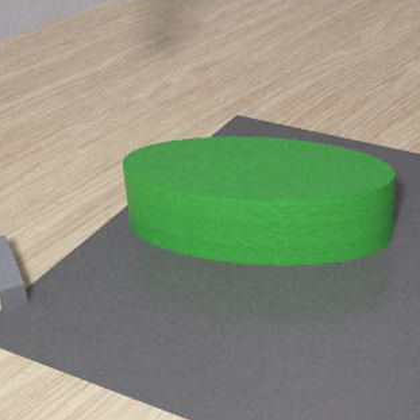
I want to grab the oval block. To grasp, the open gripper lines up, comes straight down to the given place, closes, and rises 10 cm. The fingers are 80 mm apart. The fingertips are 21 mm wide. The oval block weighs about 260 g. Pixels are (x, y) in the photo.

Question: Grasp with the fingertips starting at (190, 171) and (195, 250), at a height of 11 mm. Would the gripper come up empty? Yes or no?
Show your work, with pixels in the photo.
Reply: Way in: clear.
The fingers overlap it by 28 mm from their tips.
Width at the pads: 62 mm
Once gripped, the pads press on it about 10° from head-on.
Weight: about 260 g
Center of mass: (257, 198), 36 mm horizontally from the middle of where it's gripped
The pads can hold that.
Answer: No
